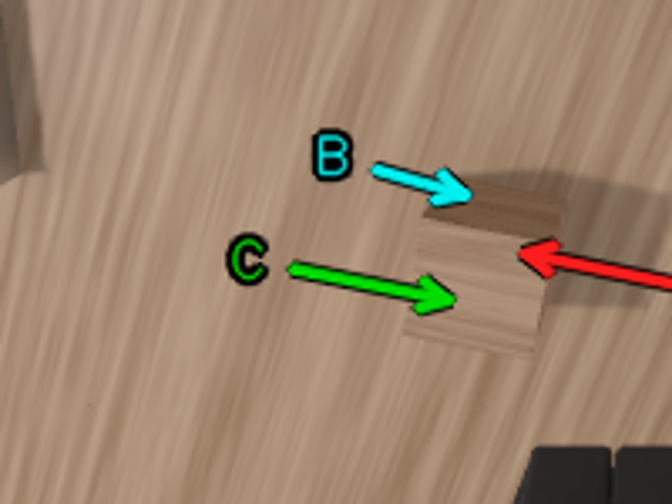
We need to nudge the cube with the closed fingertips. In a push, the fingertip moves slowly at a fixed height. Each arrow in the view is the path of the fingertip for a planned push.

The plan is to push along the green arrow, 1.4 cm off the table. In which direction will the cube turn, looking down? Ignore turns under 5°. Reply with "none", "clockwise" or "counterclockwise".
counterclockwise
